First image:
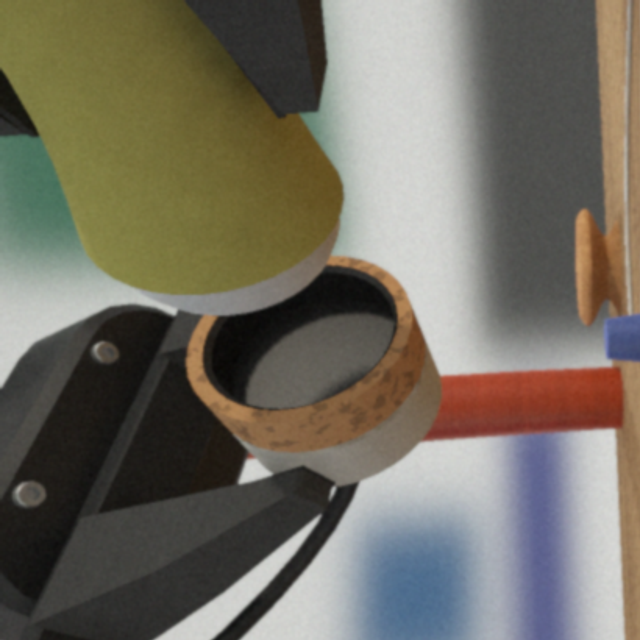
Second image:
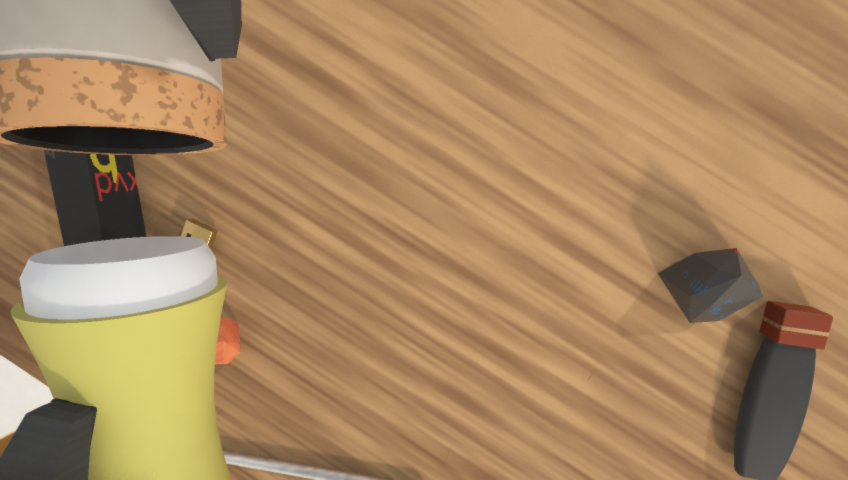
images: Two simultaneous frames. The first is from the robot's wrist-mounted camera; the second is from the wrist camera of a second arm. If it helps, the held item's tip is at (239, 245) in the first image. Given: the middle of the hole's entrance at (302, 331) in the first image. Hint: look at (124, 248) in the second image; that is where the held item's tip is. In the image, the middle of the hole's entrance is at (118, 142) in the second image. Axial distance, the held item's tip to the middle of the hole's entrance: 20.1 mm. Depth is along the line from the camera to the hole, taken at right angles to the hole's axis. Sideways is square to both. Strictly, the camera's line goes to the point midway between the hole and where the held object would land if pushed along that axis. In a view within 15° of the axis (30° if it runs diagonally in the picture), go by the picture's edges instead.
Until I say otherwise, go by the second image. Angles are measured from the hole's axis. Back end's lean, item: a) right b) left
a
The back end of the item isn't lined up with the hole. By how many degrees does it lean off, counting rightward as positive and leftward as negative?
+2°
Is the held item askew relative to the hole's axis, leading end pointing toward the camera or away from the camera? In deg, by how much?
Toward, 6 deg
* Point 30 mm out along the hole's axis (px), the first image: (218, 198)
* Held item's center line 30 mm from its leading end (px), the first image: (147, 69)
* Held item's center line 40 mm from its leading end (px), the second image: (148, 441)
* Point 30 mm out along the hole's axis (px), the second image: (131, 298)
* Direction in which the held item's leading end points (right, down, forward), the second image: [-0.01, -0.99, -0.17]
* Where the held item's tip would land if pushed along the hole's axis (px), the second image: (115, 140)
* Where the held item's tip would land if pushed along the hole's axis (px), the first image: (292, 328)
